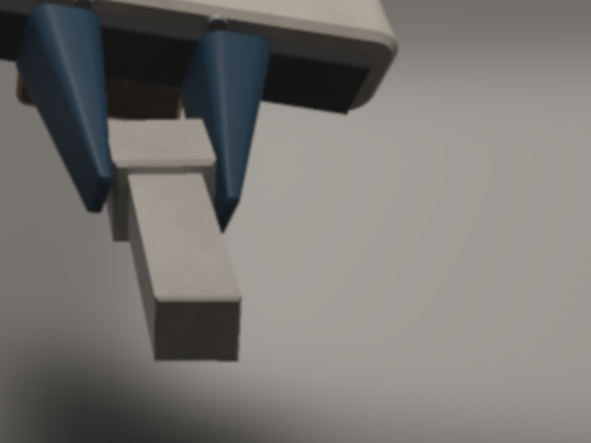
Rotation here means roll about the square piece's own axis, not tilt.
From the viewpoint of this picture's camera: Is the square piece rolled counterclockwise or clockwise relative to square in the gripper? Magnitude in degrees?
Counterclockwise, 13°

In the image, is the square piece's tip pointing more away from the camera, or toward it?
Toward
